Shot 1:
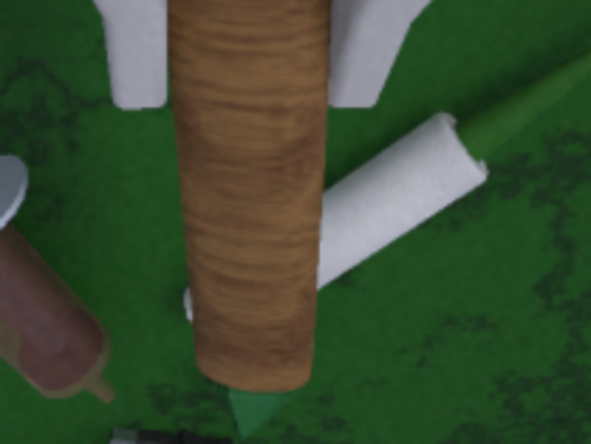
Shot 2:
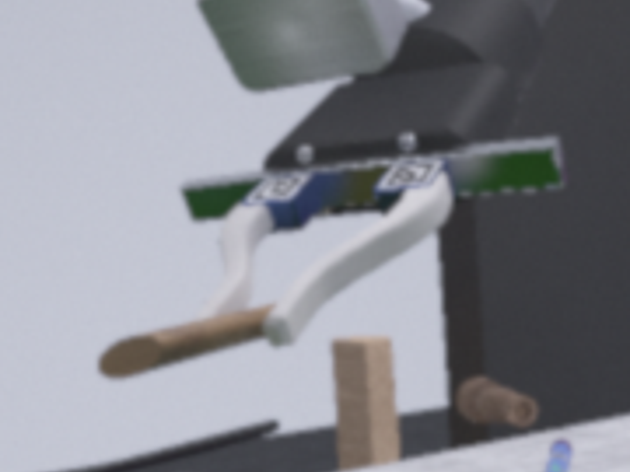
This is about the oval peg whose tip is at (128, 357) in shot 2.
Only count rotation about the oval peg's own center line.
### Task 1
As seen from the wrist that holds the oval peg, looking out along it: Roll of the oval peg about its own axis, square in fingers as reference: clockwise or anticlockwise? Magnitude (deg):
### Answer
clockwise, 15°

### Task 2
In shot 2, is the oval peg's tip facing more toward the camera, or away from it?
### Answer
toward

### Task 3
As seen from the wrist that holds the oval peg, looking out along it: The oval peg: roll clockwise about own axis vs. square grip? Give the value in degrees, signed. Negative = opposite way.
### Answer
15

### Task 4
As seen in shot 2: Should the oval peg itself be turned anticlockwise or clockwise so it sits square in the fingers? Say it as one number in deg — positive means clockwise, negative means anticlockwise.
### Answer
15
